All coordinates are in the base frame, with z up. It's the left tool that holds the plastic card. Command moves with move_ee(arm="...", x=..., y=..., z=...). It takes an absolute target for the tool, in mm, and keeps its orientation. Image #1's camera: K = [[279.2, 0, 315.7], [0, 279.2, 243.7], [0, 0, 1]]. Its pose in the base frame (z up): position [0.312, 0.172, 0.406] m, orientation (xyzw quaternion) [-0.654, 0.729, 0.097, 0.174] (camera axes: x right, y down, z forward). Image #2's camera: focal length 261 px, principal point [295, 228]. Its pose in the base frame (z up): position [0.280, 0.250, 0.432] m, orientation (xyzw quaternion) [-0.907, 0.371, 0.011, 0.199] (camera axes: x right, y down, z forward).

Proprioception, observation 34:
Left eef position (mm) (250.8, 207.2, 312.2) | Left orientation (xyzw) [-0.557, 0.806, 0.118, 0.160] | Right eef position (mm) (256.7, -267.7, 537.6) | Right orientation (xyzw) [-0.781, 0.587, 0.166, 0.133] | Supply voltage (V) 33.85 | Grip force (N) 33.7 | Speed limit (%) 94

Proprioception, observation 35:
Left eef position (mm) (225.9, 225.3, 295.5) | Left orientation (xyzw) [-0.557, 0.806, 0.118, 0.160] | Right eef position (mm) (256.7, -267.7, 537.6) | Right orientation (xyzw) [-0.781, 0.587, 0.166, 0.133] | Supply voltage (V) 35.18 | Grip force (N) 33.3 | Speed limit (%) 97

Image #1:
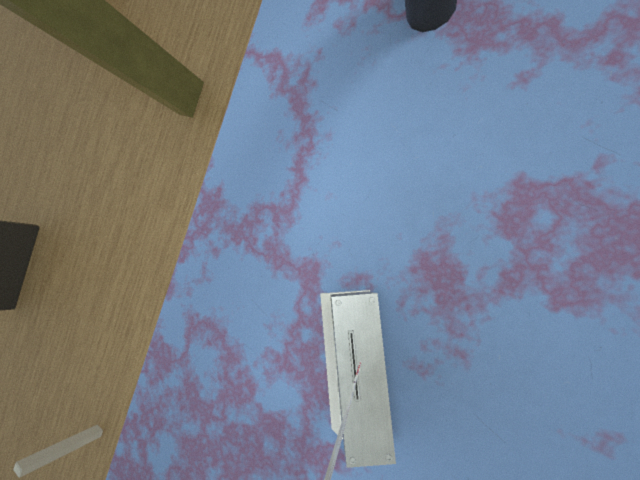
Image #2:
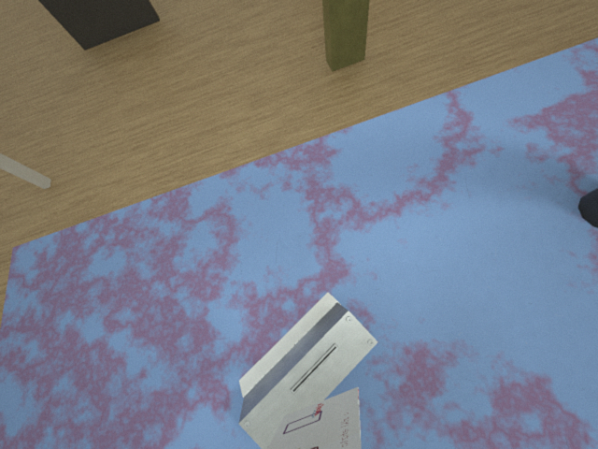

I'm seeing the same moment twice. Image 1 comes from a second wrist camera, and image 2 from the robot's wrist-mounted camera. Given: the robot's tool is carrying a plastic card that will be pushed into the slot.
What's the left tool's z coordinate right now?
295.5 mm
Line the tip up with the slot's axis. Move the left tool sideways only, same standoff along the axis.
move_ee(arm="left", x=226.0, y=216.1, z=291.9)
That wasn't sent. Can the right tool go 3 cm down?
move_ee(arm="right", x=256.7, y=-267.7, z=507.6)
